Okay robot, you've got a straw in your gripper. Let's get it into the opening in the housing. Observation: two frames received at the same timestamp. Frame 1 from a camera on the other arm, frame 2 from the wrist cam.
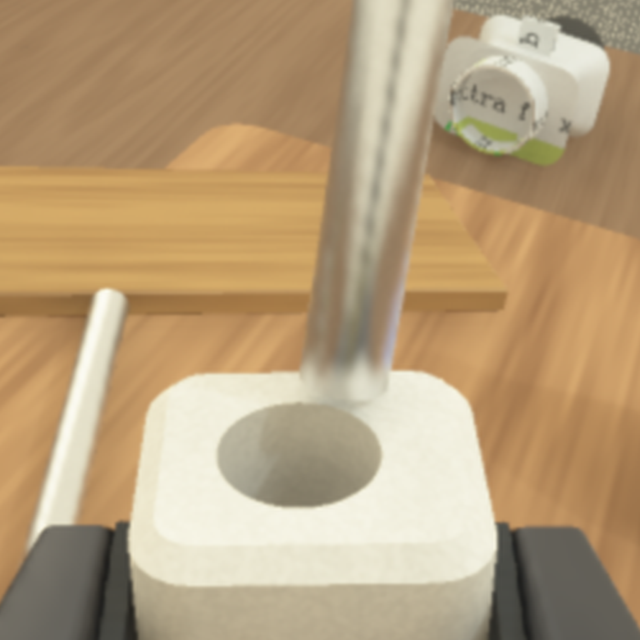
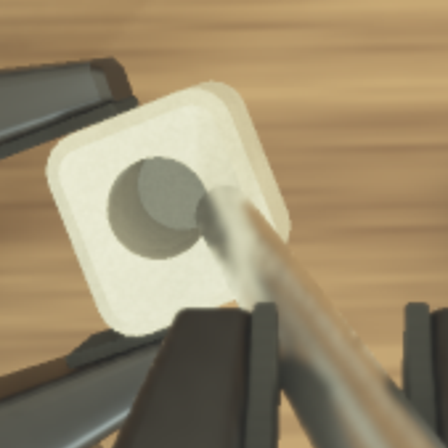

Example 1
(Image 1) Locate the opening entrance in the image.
(299, 452)
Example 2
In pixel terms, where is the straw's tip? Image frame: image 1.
(343, 379)
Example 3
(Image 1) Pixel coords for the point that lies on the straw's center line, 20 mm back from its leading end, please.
(374, 180)
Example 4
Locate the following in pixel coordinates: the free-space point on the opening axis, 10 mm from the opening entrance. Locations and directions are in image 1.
(298, 361)
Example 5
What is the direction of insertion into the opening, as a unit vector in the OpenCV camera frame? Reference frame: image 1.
[0.01, 0.86, 0.51]
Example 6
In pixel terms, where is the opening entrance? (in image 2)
(158, 208)
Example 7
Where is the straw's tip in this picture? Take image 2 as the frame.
(225, 214)
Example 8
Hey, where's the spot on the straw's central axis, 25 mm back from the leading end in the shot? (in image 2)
(250, 254)
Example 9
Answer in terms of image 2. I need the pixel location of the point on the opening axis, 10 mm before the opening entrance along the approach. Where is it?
(148, 217)
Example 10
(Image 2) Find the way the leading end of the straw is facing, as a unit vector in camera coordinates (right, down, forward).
[-0.20, -0.06, 0.98]
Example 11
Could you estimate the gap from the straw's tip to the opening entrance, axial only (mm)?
1.6 mm
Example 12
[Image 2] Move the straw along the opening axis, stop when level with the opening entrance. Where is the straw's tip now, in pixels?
(225, 213)
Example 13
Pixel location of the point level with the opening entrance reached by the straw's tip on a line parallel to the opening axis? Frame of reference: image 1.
(343, 393)
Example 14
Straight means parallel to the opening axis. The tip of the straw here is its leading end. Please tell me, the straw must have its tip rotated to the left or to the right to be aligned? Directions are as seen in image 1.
To the right.
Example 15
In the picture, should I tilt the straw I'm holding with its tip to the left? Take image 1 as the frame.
No
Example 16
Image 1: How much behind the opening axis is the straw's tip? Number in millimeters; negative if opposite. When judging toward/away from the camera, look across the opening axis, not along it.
9.0
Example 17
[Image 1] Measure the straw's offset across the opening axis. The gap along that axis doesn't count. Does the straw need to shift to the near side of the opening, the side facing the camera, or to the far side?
near
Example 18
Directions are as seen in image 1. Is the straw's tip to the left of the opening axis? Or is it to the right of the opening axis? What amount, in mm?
right, 4.1 mm
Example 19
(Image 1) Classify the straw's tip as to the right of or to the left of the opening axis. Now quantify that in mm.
right, 4.1 mm
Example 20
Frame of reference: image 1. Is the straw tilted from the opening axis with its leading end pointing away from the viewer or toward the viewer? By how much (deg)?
toward, 10°
